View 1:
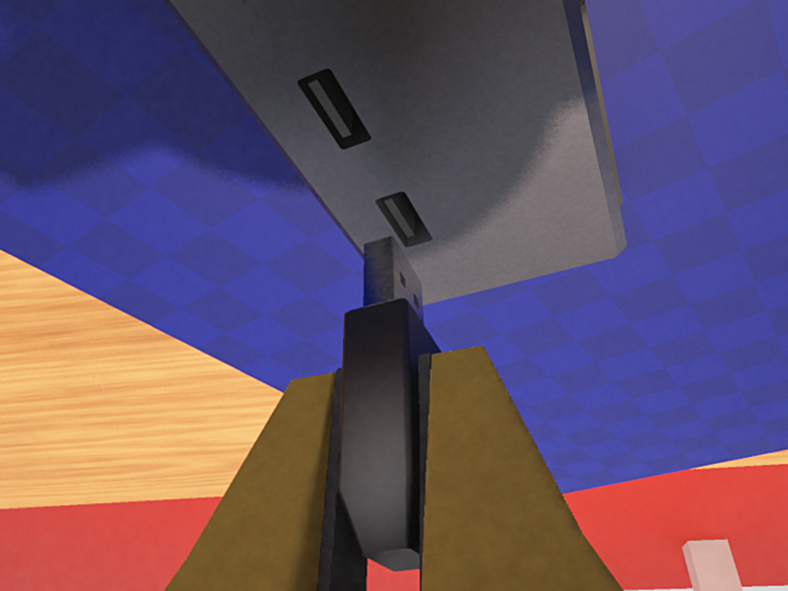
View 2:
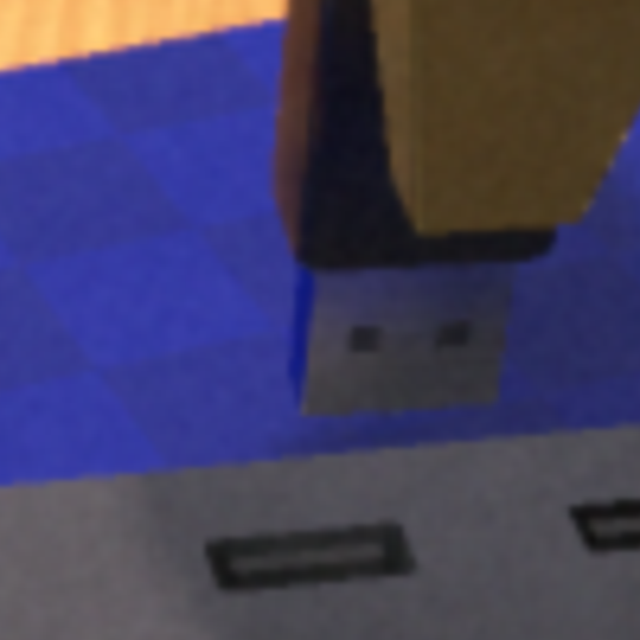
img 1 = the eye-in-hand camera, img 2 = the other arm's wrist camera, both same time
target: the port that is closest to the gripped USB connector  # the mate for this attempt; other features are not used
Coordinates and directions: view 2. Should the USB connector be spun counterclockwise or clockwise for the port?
Counterclockwise

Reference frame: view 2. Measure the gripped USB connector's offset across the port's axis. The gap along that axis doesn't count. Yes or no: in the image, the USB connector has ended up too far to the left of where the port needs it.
No

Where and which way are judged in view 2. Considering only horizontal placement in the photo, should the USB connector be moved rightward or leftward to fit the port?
It should be moved leftward.

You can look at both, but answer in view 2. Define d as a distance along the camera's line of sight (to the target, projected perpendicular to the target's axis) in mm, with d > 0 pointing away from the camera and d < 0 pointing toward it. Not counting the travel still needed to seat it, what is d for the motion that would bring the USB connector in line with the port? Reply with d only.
-1.3
